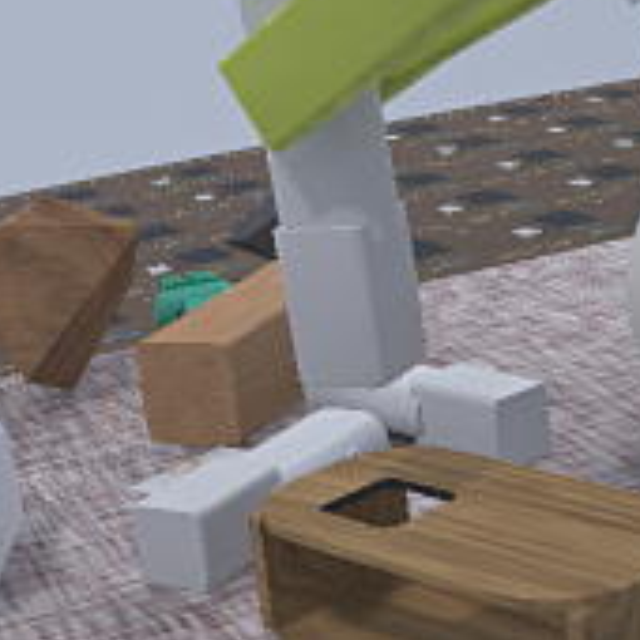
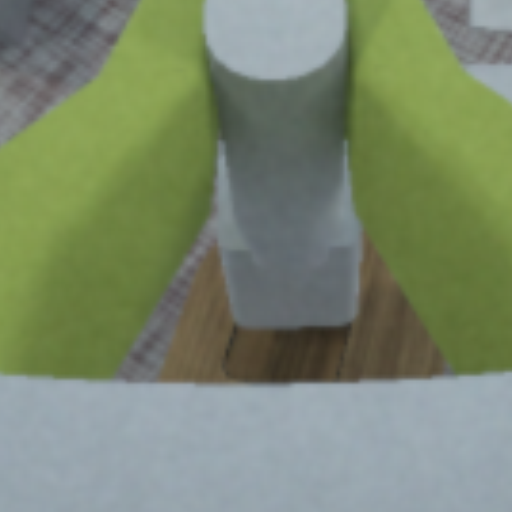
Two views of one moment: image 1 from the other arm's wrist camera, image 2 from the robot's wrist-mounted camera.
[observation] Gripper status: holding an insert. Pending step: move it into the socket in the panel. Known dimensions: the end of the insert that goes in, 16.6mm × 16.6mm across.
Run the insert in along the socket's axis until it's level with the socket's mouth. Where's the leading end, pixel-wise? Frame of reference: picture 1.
[379, 499]
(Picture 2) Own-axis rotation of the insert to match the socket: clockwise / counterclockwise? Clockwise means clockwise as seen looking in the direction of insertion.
clockwise
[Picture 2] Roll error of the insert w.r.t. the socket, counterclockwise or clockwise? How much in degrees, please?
15.0° counterclockwise
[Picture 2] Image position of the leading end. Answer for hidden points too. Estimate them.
[294, 275]
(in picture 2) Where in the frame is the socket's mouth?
[289, 339]
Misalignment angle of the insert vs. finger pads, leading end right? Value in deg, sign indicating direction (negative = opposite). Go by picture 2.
+1.8
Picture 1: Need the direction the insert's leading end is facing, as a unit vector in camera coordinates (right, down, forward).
[0.19, 0.93, 0.30]
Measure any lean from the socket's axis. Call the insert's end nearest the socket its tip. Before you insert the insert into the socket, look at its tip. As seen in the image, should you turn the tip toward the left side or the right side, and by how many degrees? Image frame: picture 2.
The left side, 2.0 degrees
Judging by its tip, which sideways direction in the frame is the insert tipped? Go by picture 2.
Right
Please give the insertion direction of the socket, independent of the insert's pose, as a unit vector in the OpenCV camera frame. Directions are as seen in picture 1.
[0.15, 0.94, 0.30]
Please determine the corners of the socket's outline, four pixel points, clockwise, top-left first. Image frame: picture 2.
[250, 280], [355, 302], [329, 399], [221, 374]
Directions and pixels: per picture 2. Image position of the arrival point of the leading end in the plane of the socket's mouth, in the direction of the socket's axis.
[293, 327]
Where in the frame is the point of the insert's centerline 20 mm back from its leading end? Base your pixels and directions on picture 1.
[345, 252]
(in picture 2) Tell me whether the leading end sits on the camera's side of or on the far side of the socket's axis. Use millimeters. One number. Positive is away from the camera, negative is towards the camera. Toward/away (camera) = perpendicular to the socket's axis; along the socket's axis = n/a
+2.0
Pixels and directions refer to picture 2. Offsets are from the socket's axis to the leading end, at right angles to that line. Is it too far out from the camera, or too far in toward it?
Too far out from the camera, 2.0 mm.
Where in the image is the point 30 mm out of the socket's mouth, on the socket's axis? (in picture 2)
[290, 267]
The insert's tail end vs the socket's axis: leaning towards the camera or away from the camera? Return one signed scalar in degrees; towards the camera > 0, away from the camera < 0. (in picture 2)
-2.0
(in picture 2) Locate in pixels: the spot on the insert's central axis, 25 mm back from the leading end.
[288, 190]
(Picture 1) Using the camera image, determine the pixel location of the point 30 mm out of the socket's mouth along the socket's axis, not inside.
[368, 327]
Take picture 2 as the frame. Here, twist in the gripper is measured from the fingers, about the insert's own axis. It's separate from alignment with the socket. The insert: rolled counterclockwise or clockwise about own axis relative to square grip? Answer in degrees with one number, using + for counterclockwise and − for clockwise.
0.0
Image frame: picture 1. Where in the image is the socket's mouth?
[388, 502]
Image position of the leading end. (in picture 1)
[365, 371]
